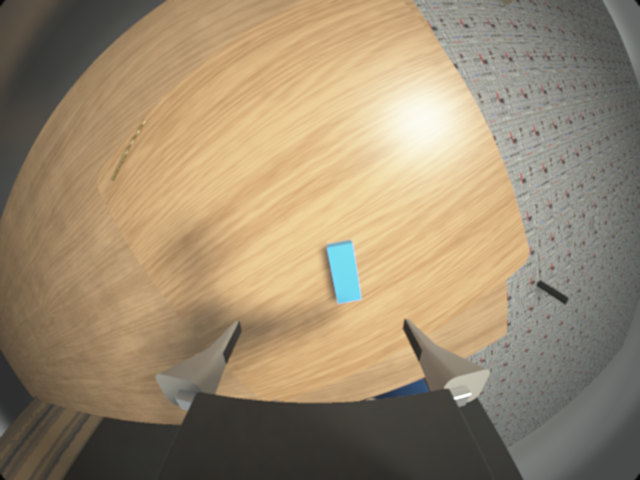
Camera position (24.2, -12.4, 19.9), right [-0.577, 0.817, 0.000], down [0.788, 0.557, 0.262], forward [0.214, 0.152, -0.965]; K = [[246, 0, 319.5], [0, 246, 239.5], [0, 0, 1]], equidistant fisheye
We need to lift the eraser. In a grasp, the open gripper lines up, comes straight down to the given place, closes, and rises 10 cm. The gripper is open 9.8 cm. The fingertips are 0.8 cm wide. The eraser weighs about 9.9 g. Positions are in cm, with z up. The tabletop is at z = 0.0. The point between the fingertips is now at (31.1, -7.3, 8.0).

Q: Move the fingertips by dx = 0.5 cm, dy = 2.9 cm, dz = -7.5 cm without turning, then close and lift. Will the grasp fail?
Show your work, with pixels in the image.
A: Open fingertips: (289, 298) and (396, 295)
Their height above the table: 0.5 cm
Way in: clear.
The fingers overlap it by 0.7 cm from their tips.
Width at the pads: 2.0 cm
Once gripped, the pads press on it head-on.
Weight: about 9.9 g
Center of mass: (344, 272), 2.5 cm horizontally from the middle of where it's gripped
The pads can hold that.
Answer: No

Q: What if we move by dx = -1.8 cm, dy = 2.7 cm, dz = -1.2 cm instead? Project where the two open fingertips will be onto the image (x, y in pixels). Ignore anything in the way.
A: (295, 319) and (441, 311)

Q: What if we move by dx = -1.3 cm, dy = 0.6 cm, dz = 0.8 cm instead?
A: (256, 326) and (428, 320)
